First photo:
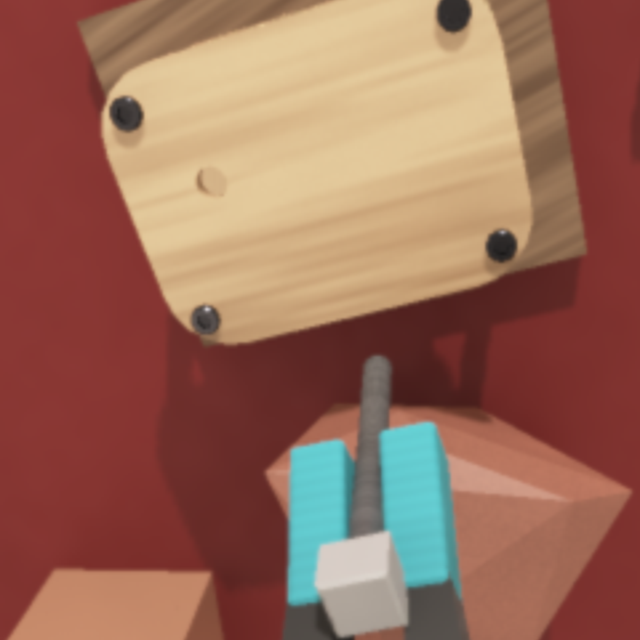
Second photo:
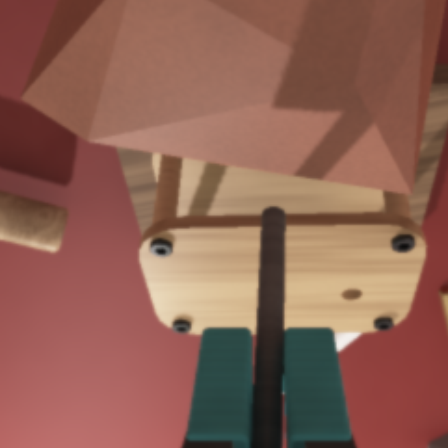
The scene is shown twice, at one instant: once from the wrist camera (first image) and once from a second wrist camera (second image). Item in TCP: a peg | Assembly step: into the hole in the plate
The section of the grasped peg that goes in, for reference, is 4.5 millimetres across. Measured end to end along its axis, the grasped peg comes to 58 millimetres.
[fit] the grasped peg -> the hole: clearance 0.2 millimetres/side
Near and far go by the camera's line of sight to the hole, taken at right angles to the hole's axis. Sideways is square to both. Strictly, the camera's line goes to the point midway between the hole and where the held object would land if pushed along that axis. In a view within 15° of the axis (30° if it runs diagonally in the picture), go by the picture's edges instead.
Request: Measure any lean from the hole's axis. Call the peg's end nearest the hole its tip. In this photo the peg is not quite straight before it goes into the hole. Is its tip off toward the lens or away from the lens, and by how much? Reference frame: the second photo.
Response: Away from the lens, 5°
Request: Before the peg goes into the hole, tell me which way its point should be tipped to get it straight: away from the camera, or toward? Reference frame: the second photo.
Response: Toward
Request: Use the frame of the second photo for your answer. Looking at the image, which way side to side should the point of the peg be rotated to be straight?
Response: Left
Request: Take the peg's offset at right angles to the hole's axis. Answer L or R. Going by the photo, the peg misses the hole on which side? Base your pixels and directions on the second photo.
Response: L
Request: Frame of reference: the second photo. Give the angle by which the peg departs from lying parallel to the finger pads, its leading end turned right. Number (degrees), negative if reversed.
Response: 2
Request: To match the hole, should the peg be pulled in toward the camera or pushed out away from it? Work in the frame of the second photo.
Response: Pushed out
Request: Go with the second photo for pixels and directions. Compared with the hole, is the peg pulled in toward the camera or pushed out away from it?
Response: Pulled in
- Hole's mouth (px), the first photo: (211, 183)
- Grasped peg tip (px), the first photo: (377, 368)
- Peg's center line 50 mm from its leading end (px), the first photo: (365, 560)
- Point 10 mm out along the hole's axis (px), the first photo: (195, 198)
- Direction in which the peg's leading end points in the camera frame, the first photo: [0.04, -0.60, 0.80]
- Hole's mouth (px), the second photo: (351, 294)
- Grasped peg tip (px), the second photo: (273, 214)
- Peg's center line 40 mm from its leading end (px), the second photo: (267, 418)
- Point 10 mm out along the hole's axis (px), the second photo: (355, 333)
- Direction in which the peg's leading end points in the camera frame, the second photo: [0.05, -0.75, 0.67]
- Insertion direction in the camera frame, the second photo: [0.01, -0.80, 0.60]
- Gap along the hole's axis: 4 mm
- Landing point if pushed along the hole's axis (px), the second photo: (273, 199)
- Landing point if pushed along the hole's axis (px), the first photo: (379, 359)
